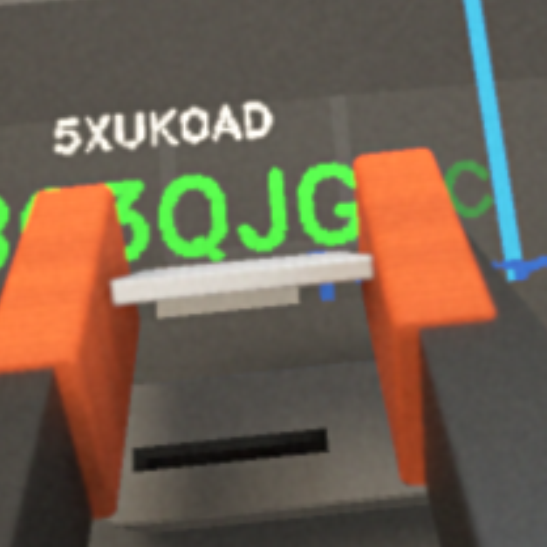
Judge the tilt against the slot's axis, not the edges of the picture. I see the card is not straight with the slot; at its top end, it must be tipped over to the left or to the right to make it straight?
It must be tipped to the left.
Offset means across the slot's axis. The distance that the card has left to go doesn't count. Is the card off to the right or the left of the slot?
It's off to the right.
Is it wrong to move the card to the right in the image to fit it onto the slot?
Yes
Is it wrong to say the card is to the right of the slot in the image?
No
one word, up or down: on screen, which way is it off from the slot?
up
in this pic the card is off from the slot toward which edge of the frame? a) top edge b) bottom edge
a
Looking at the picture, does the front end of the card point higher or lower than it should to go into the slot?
higher
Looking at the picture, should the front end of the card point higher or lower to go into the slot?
lower
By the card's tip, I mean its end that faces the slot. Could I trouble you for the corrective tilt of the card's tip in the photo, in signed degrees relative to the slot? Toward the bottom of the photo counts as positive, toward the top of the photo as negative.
+18.0°
